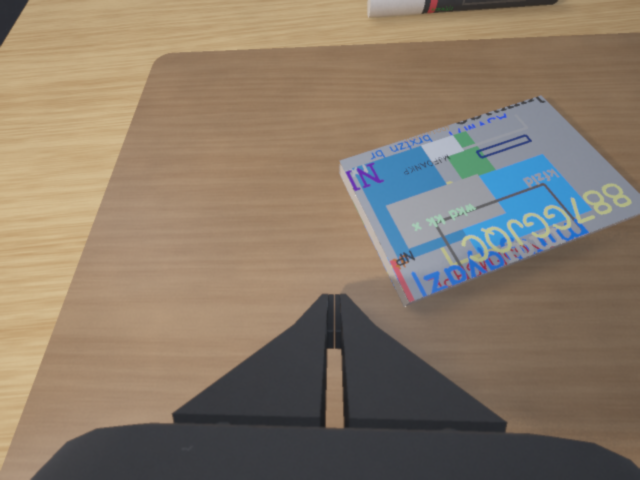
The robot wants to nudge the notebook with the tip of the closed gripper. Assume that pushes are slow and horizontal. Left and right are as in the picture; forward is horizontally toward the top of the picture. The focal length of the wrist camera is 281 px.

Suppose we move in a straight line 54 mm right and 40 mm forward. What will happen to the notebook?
It slides along with almost no turn.

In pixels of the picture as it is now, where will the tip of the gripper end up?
(440, 219)

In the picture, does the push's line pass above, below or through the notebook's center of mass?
Through it
